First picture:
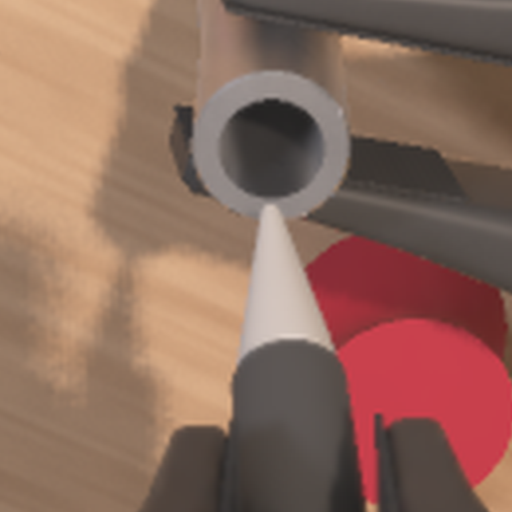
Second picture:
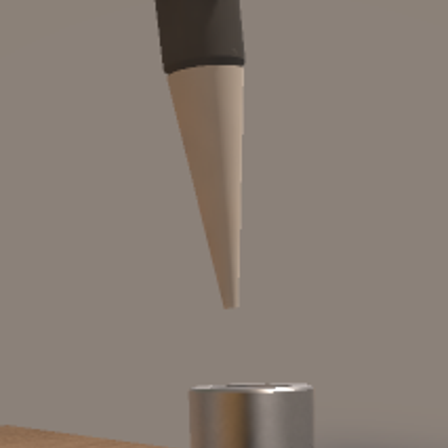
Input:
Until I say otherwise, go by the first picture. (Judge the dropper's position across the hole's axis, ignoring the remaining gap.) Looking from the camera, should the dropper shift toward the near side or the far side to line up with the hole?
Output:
Near side

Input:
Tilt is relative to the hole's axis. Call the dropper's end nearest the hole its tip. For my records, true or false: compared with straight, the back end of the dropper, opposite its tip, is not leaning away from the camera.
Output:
False

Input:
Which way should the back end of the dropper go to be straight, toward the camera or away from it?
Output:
Toward the camera, by 6°.

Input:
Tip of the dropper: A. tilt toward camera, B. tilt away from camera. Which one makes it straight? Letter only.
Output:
B

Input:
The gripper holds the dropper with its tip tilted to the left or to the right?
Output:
The tip is tilted to the left.
